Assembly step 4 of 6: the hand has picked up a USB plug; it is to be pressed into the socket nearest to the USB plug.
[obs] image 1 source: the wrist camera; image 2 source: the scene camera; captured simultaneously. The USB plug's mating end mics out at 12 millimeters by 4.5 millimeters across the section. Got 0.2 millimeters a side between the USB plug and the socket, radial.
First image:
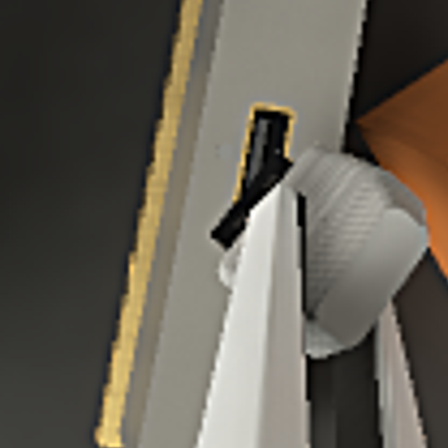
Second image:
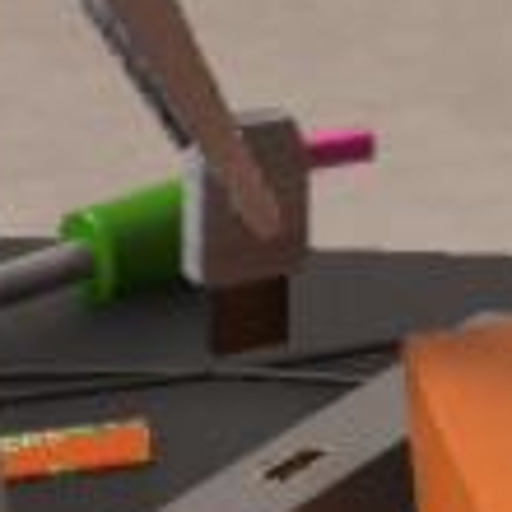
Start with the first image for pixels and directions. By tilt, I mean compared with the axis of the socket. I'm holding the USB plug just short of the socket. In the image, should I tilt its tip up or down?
Down
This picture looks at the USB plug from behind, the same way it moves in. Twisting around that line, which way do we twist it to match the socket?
Counterclockwise.
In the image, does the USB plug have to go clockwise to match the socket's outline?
No.
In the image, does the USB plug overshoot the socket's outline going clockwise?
Yes.
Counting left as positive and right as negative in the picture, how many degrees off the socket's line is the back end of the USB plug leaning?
-8°
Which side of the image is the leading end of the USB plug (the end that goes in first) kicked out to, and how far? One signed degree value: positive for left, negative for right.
8°
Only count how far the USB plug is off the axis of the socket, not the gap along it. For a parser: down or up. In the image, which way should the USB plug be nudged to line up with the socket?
up
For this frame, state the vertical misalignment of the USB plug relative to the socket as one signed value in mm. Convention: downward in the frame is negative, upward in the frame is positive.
-2.7 mm
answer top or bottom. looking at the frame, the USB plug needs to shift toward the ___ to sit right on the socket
top
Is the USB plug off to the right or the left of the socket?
It's off to the left.
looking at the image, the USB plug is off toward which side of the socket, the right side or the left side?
the left side
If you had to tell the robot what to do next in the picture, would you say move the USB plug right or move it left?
I'd say move it right.
